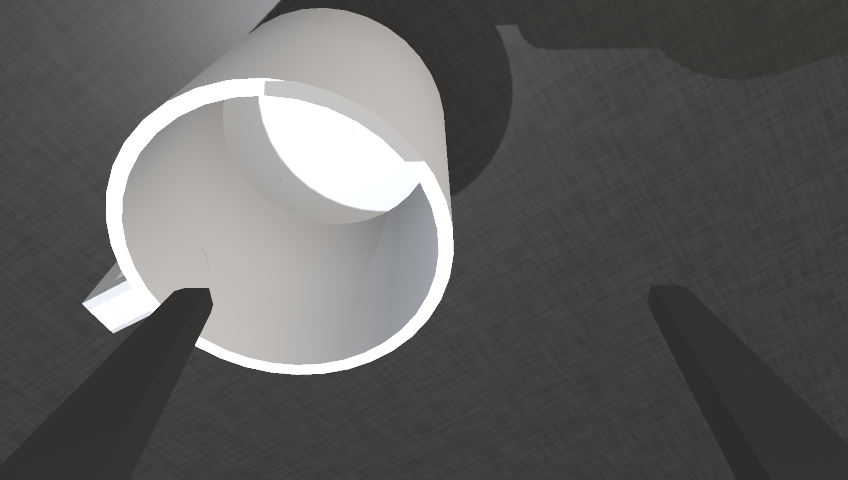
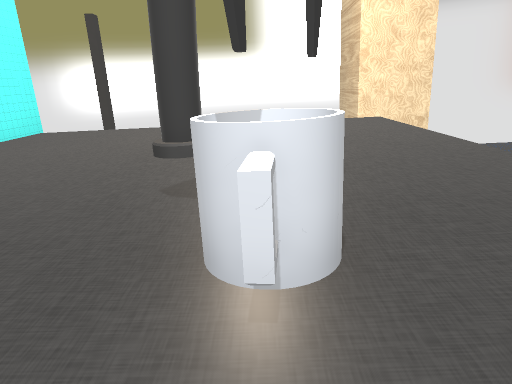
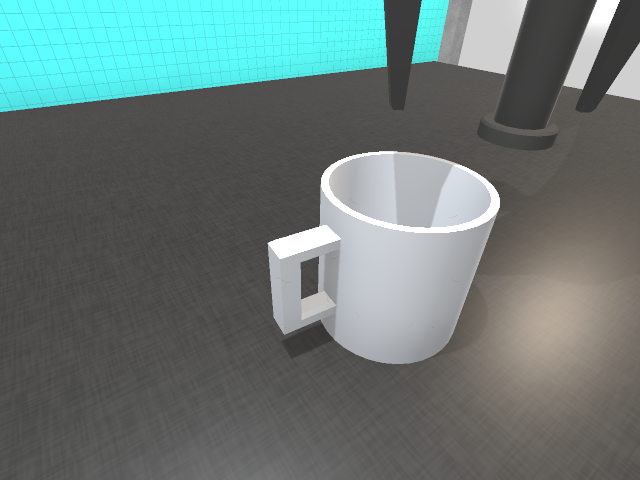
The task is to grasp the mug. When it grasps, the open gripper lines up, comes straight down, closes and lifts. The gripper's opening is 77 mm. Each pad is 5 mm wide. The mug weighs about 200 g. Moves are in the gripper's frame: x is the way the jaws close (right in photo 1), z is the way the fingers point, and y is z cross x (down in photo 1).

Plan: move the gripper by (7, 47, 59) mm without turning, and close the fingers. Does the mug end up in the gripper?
No.

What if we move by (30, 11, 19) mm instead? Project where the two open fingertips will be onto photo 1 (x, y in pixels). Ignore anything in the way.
(388, 281) and (750, 279)

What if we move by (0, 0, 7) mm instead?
(222, 274) and (636, 271)

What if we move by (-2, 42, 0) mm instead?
(243, 456) and (603, 454)

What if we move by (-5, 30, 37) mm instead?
(261, 303) and (559, 301)
